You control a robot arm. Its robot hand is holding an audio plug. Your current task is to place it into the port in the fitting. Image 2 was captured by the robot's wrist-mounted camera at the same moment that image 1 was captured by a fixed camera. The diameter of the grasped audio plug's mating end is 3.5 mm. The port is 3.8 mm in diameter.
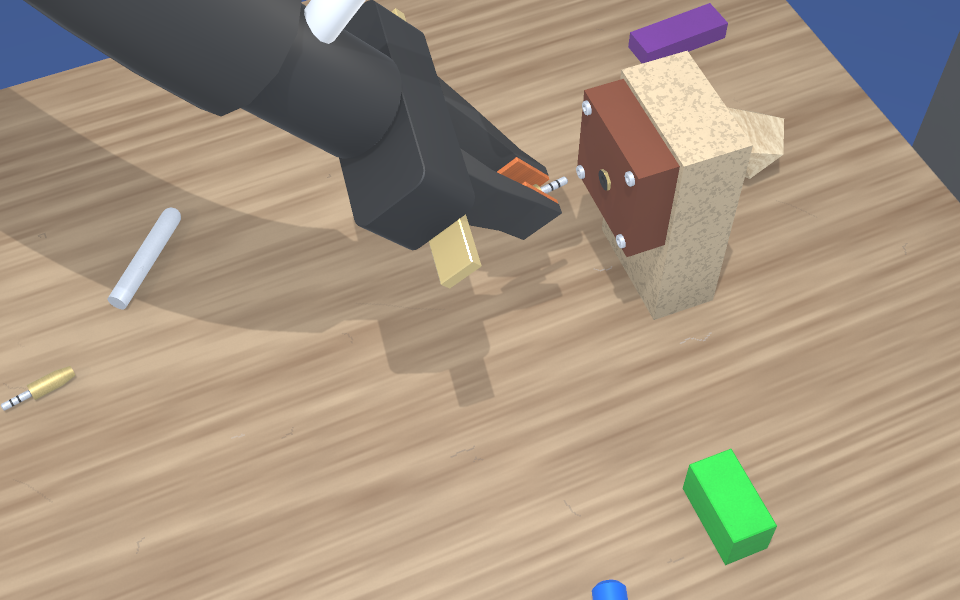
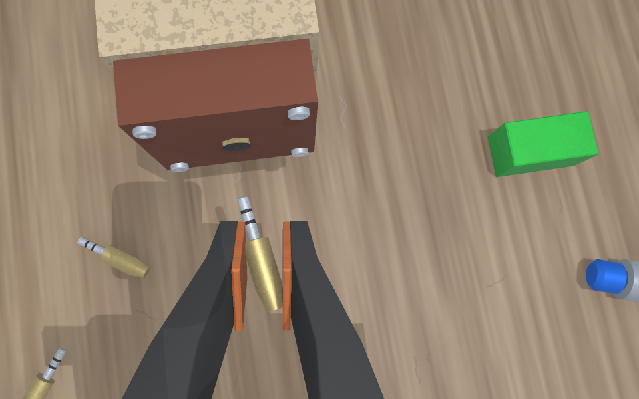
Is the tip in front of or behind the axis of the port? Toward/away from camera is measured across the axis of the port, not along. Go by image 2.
In front
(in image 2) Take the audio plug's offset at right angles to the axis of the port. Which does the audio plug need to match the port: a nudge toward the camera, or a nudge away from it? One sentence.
It needs a nudge away from the camera.
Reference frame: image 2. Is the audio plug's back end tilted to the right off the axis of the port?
Yes
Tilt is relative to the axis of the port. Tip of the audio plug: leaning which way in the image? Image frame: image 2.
Left
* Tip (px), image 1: (566, 179)
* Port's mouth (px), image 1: (603, 180)
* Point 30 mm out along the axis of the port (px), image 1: (540, 199)
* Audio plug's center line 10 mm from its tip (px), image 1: (546, 188)
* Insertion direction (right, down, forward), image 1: [0.93, -0.30, 0.22]
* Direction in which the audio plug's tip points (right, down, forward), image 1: [0.85, -0.42, 0.31]
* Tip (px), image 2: (242, 197)
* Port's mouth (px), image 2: (236, 146)
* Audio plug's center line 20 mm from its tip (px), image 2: (261, 260)
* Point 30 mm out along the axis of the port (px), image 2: (247, 237)
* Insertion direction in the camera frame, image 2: [-0.14, -0.98, 0.17]
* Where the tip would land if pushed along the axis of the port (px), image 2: (235, 138)
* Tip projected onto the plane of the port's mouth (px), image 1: (605, 167)
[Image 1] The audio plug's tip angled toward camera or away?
away
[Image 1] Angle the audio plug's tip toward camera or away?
toward
